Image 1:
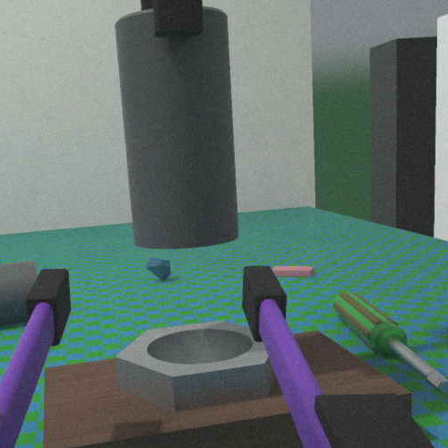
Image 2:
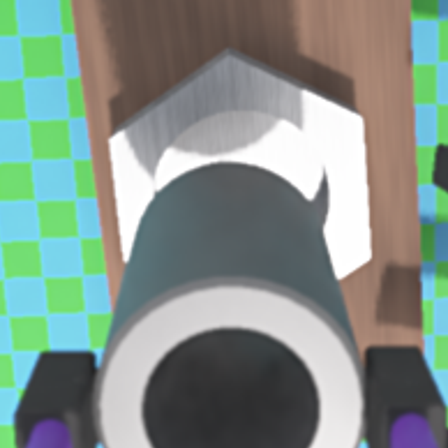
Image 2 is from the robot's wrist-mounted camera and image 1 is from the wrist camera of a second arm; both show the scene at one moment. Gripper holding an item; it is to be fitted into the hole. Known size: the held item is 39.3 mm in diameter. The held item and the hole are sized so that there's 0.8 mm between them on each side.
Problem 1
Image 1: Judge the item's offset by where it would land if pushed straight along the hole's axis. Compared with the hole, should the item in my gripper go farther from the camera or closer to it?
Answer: It should go closer to the camera.
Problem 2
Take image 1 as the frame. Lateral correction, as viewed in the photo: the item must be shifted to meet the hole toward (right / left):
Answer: Right
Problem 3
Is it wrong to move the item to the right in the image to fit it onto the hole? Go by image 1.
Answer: No
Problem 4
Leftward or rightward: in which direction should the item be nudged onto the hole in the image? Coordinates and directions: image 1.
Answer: Rightward
